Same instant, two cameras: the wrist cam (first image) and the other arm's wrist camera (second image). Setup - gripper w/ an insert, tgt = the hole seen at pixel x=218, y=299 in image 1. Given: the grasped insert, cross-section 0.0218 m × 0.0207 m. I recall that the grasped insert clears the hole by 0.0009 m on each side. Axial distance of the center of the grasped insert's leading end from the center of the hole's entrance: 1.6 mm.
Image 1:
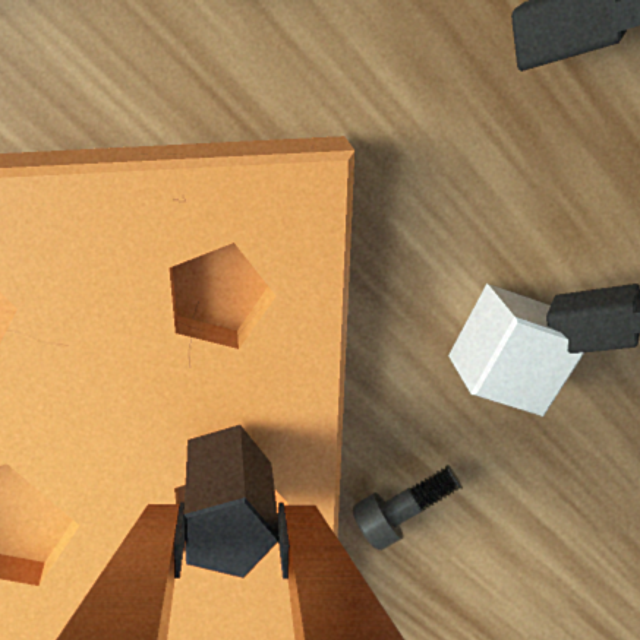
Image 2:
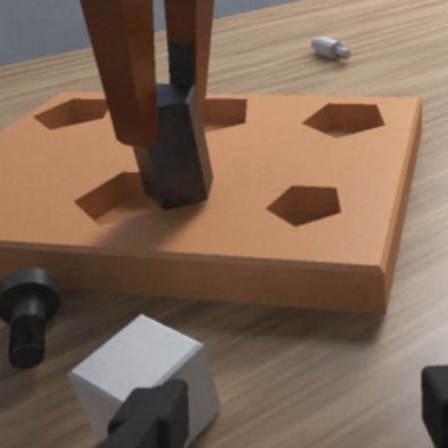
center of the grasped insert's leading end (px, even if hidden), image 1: (225, 461)
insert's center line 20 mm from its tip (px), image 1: (226, 506)
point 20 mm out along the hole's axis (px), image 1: (219, 335)
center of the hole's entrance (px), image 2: (306, 203)
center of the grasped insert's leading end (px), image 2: (181, 192)
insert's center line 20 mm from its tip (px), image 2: (168, 136)
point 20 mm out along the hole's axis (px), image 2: (298, 145)
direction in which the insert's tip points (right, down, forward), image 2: [0.03, 0.85, 0.53]
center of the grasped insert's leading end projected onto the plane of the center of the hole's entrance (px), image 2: (183, 196)
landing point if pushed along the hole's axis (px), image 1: (225, 458)
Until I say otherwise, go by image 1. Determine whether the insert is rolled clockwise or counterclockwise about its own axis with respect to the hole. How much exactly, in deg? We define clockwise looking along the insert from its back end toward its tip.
3° clockwise
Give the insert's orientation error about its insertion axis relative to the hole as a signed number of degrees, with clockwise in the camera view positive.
3°
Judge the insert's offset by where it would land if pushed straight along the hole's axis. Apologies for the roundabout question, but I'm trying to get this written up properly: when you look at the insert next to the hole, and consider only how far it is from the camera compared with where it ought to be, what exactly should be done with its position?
Move it closer to the camera
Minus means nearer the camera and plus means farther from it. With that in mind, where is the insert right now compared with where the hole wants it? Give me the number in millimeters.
+41.0 mm
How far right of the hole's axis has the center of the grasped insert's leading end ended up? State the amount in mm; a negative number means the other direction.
0.3
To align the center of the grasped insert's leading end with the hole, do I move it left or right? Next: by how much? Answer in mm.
0.3 mm left
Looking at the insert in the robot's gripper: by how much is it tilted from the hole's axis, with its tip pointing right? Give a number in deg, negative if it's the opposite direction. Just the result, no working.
0
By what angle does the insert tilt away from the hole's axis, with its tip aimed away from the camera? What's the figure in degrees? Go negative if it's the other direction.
1
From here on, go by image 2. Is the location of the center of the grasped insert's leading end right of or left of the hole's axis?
left
